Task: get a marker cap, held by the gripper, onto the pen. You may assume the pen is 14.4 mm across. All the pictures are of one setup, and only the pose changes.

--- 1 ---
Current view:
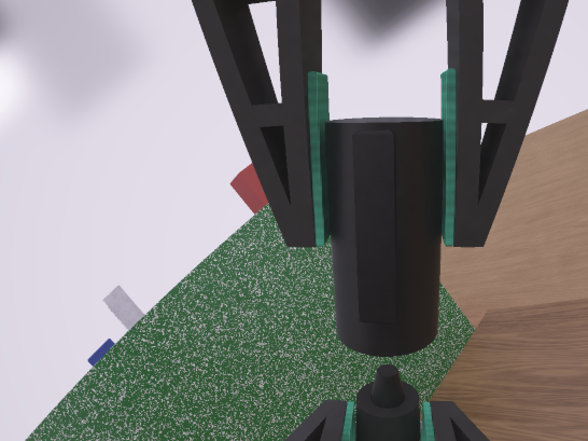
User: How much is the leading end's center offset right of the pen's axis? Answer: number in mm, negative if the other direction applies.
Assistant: 0.0
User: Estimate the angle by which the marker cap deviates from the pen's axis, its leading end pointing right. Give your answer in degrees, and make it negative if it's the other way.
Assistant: 0
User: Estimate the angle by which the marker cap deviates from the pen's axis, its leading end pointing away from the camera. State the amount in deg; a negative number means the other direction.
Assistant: 0
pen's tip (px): (387, 370)

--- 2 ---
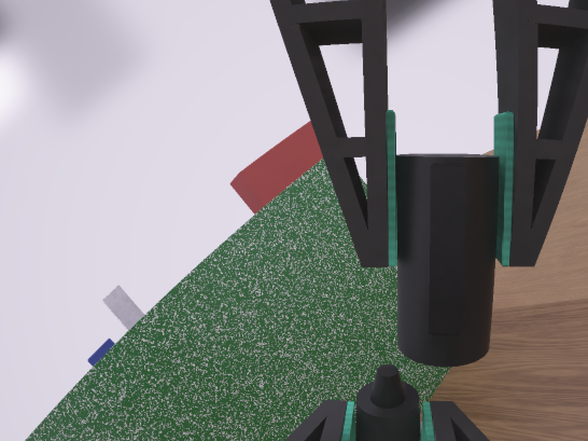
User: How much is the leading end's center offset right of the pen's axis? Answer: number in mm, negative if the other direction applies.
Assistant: 11.2
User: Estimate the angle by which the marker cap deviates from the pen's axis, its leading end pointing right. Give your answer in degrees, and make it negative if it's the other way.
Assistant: 0
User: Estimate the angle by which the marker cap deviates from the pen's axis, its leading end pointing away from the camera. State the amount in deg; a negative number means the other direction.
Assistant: -5
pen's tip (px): (387, 370)

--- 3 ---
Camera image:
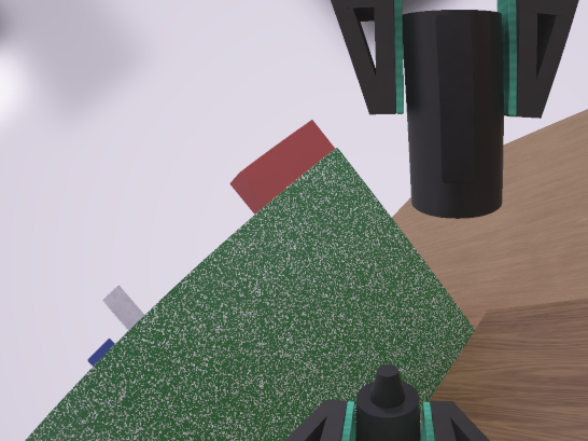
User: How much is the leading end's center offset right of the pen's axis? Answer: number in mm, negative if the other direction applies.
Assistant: 13.2
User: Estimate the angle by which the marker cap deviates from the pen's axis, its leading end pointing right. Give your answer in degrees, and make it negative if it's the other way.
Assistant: 2
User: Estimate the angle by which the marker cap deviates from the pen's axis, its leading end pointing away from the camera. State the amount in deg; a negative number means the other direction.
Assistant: 6
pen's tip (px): (387, 370)

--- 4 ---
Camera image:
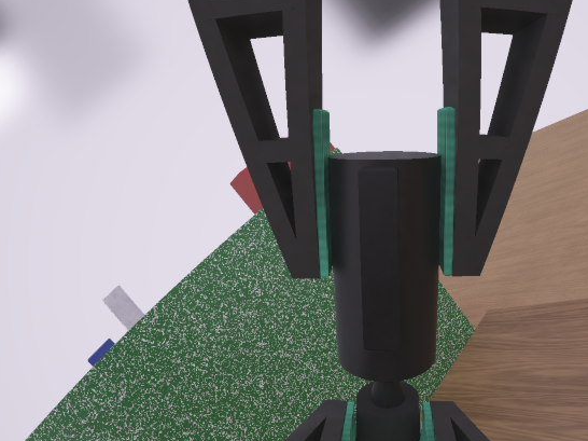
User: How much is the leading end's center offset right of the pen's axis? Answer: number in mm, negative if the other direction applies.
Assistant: -0.1
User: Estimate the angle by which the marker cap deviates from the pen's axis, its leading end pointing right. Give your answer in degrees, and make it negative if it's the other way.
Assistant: 0
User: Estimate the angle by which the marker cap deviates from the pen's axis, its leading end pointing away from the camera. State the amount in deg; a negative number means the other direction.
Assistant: -3
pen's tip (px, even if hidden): (387, 370)

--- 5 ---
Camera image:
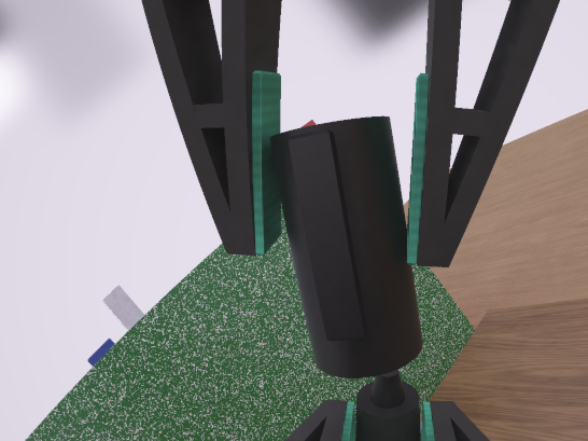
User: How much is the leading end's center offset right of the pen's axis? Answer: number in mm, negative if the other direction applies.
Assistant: -3.4
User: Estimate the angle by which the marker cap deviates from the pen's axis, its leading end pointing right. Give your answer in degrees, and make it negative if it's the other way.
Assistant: 8
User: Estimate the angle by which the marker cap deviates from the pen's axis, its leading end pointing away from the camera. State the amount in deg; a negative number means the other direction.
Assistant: -7
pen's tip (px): (387, 370)

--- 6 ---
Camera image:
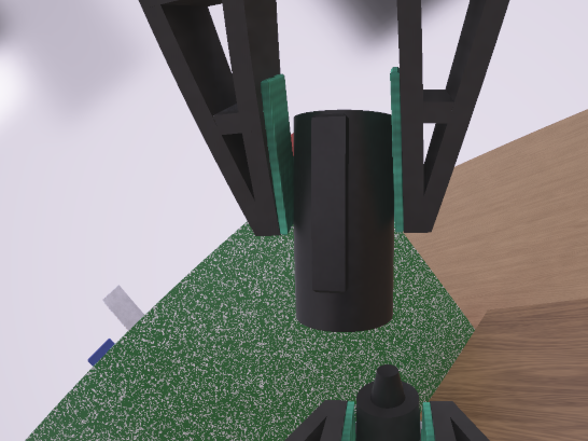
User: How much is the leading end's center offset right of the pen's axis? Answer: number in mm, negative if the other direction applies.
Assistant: -8.1
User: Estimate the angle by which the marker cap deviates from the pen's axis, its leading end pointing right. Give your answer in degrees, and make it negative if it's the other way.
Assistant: -2
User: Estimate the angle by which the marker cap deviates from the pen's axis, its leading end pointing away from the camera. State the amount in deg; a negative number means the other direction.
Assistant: -11
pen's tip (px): (387, 370)

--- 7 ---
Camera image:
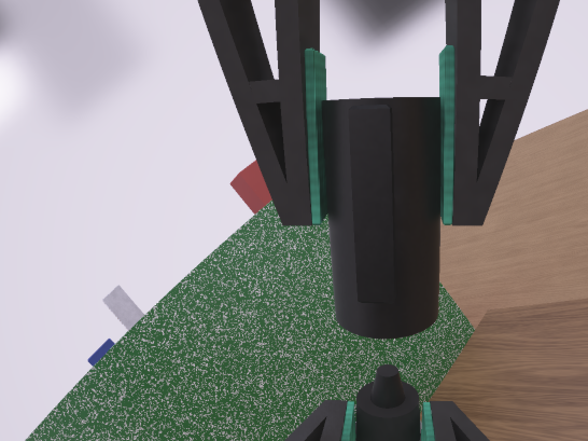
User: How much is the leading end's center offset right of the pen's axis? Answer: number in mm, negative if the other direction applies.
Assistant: 0.0
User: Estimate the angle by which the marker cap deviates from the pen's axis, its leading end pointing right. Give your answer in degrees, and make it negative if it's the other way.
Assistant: 1
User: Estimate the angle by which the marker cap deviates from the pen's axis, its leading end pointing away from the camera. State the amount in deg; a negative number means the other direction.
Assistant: 0
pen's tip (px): (387, 370)
